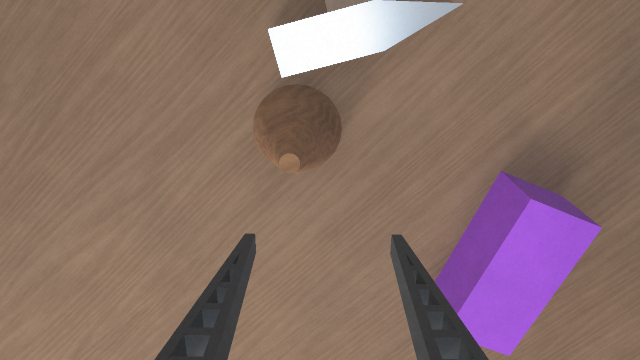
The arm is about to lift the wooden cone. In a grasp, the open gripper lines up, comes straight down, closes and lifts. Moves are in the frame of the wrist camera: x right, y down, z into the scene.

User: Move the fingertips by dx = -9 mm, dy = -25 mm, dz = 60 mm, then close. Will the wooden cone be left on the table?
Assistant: Yes

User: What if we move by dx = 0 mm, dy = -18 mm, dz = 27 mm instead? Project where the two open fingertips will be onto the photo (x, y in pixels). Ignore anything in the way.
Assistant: (264, 191) and (380, 192)

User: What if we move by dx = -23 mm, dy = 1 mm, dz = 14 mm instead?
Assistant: (204, 239) and (328, 240)

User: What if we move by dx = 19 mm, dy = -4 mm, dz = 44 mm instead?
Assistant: (309, 222) and (415, 222)

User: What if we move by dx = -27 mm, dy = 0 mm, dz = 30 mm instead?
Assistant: (203, 233) and (317, 234)
